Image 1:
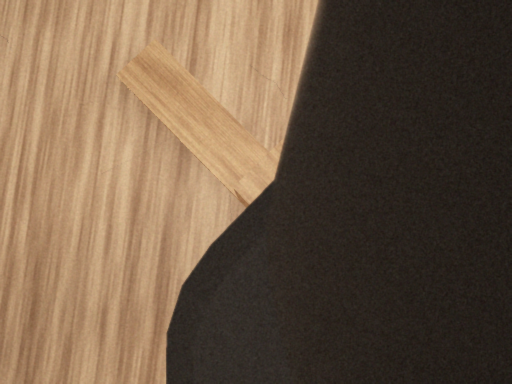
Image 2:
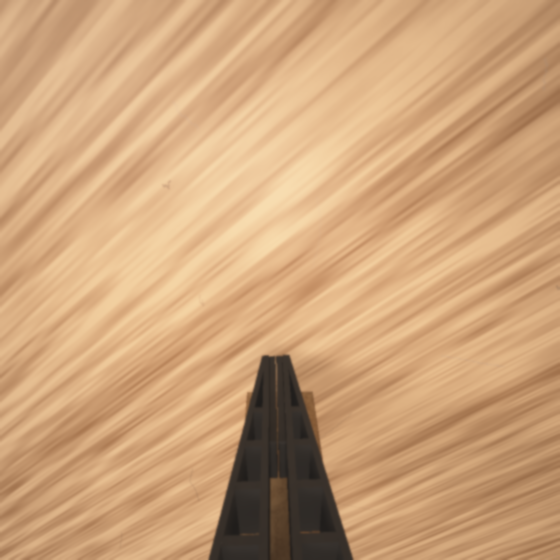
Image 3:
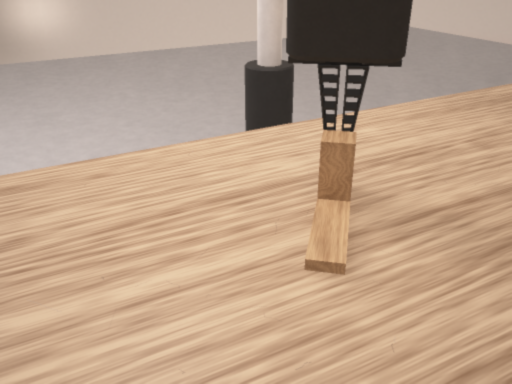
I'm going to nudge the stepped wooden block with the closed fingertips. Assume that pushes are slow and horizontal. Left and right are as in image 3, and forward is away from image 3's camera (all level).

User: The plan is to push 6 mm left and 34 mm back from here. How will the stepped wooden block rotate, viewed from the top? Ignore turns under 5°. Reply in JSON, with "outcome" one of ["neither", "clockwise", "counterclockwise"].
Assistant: {"outcome": "neither"}
